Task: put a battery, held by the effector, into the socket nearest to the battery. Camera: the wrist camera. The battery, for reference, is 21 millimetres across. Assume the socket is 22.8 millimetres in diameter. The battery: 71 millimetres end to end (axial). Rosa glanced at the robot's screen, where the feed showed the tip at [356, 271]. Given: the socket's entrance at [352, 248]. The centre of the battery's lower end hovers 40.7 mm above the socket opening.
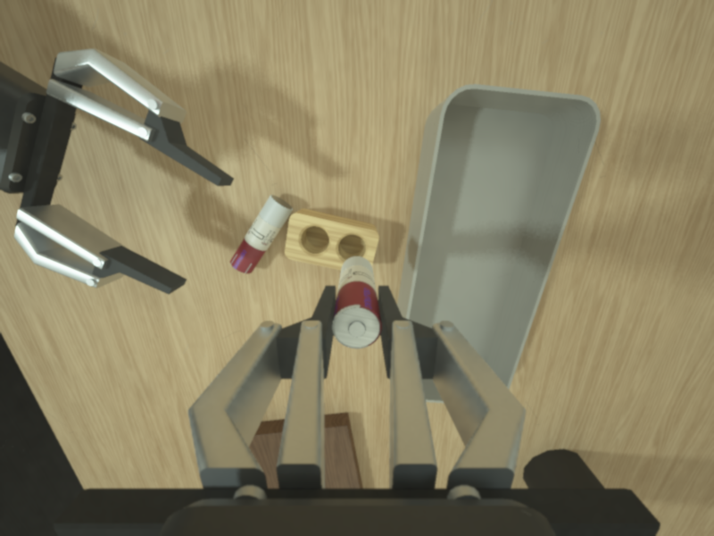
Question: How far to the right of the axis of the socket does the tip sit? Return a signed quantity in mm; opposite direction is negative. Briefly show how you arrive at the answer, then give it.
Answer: Tip at [356, 271], socket at [352, 248]
Gap along the axis ≈ 40.7 mm
Pushed straight in, it lands at [356, 254]
Its miss has a component of 5.1 px to the right
Scale that way ≈ 1.24 px/mm
Offset = 5.1 / 1.24 = 4.1 mm
Answer: 4.1
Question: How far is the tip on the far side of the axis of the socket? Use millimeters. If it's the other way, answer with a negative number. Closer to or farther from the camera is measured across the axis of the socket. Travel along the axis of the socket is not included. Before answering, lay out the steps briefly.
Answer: Tip at [356, 271], socket at [352, 248]
Gap along the axis ≈ 40.7 mm
Pushed straight in, it lands at [356, 254]
Its miss has a component of 5.1 px further from the camera
Scale that way ≈ 1.2 px/mm
Offset = 5.1 / 1.2 = 4.2 mm
Answer: 4.2
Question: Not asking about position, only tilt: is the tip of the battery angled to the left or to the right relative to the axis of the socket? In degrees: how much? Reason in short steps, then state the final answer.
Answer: Tip at [356, 271]
50 mm back along its center line: [356, 306]
If it were straight, that would be at [356, 306]
The difference has a component of 0.0 px to the right
At about 2.04 px/mm, that's 0.0 / 2.04 = 0.0 mm
Its tail end leans asin(0.0 / 50) = 0° that way
Answer: 0°
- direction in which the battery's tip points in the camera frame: [0.00, -0.33, 0.94]
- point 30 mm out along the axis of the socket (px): [351, 260]
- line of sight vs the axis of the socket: 15°
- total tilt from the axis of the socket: 0°
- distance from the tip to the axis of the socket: 5.9 mm
